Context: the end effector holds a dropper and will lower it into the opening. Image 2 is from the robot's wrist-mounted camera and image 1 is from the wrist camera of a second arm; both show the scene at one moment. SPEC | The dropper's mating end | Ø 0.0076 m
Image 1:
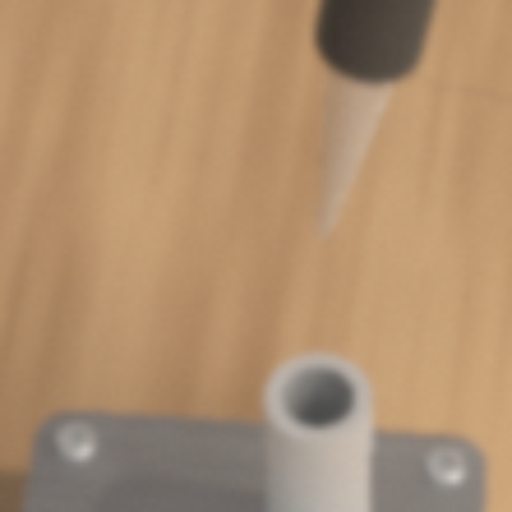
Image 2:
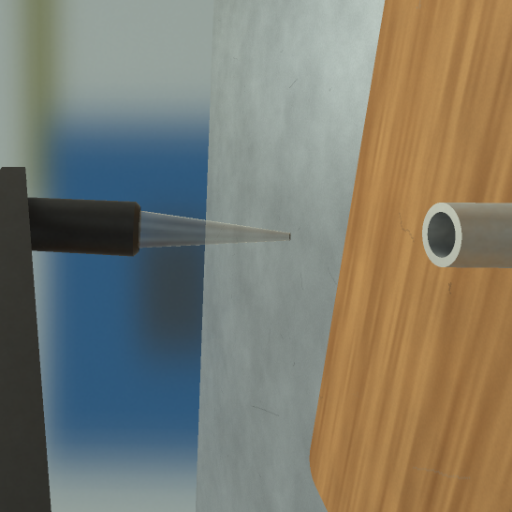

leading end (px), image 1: (322, 233)
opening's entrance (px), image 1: (318, 397)
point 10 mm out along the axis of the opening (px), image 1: (318, 344)
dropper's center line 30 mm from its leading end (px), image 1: (368, 40)
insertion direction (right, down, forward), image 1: [-0.03, 0.44, 0.90]
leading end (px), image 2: (290, 236)
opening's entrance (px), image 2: (440, 234)
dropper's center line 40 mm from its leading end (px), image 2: (85, 226)
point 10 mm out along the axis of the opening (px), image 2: (387, 234)
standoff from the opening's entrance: 28 mm
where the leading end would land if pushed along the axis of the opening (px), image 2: (439, 238)
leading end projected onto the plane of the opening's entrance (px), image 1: (321, 392)
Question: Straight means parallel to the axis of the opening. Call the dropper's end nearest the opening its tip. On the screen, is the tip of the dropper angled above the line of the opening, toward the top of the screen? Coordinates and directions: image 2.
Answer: No
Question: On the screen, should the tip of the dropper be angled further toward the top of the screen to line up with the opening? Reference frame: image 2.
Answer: Yes
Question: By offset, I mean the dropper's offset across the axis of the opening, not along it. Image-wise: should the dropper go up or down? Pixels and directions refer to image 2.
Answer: Up
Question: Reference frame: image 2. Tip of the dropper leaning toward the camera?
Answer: Yes
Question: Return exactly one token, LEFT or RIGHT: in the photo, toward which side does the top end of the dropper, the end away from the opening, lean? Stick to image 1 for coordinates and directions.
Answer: RIGHT
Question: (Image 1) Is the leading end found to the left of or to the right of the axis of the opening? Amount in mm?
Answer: 0 mm
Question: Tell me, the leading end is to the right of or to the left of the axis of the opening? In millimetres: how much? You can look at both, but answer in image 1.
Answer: 0 mm
